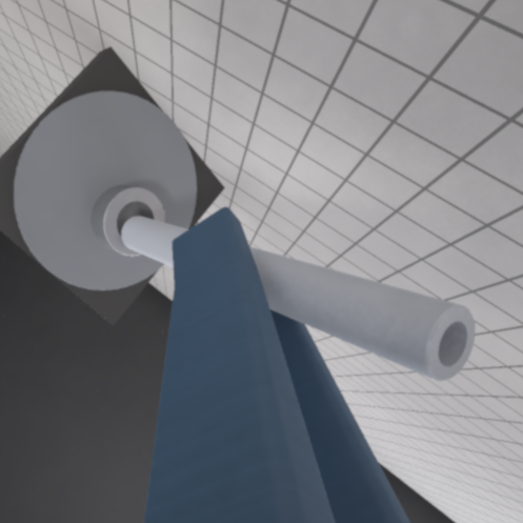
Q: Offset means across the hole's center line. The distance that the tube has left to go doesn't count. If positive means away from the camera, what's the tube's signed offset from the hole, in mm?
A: +1.3 mm

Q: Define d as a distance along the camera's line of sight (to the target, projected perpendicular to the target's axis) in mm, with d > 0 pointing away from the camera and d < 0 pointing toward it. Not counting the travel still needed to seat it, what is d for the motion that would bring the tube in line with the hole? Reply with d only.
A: -1.3

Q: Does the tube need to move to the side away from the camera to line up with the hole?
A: No

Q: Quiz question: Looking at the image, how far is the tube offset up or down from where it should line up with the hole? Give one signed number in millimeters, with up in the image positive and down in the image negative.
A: -3.8 mm
